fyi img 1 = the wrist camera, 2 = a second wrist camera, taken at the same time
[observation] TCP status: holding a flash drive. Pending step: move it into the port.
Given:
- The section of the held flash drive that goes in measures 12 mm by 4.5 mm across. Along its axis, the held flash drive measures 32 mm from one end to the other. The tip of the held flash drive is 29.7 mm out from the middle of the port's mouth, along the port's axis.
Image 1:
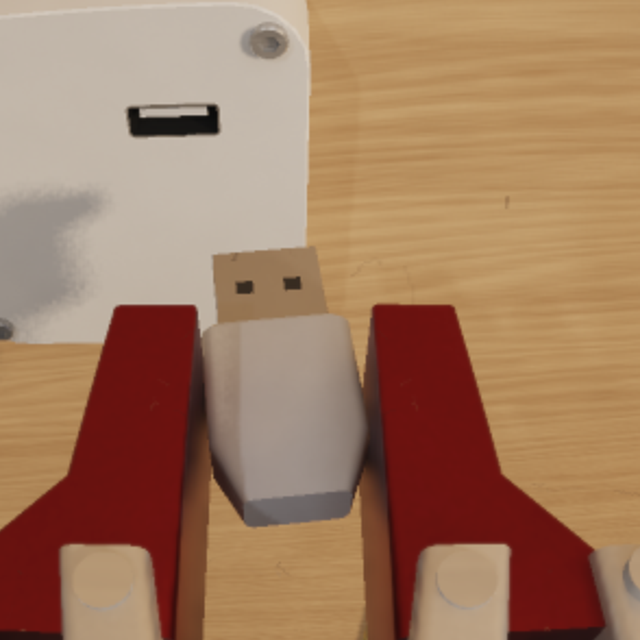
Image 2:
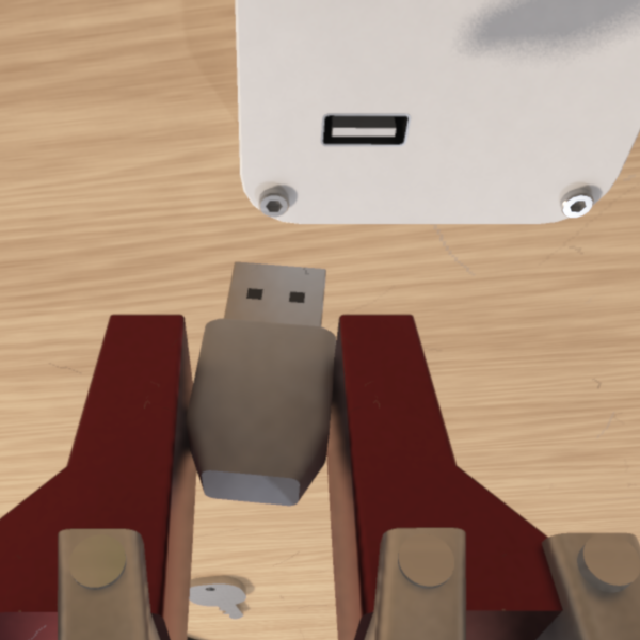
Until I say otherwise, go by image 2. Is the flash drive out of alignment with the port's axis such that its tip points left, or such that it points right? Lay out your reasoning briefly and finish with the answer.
Tip at (280, 276)
30 mm back along its center line: (253, 471)
If it were straight, that would be at (284, 476)
The difference has a component of 29.8 px left
At about 9.17 px/mm, that's 29.8 / 9.17 = 3.2 mm
Its back end leans asin(3.2 / 30) = 6° that way, so its tip points right
=> Right
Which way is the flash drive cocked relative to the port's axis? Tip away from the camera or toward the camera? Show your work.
If it were straight, the flash drive would be seen about 46° from end-on
It's seen about 44° from end-on
Its back end leans 46 - 44 = 2° toward the camera, so its tip points away from the camera
=> Away
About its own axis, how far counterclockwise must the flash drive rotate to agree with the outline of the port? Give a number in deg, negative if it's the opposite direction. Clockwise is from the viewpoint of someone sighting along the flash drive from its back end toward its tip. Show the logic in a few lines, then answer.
Across its tip, its midline runs from (234, 272) to (325, 280)
Matched to the port, that would run from (234, 272) to (325, 280)
So it's rolled about 0°
=> 0
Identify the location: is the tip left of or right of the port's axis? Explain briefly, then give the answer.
Tip at (280, 276), port at (365, 130)
Gap along the axis ≈ 29.7 mm
Pushed straight in, it lands at (277, 136)
Its miss has a component of 88.0 px left
Scale that way ≈ 6.58 px/mm
Offset = 88.0 / 6.58 = 13.4 mm
=> Left
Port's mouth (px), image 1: (173, 120)
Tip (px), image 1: (263, 261)
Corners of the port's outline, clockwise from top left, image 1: (127, 107), (216, 105), (218, 133), (131, 136)
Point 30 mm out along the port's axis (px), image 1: (150, 271)
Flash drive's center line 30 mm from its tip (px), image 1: (295, 489)
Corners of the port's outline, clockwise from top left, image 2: (324, 115), (409, 115), (403, 144), (322, 144)
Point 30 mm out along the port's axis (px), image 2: (383, 272)
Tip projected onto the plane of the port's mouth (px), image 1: (267, 112)
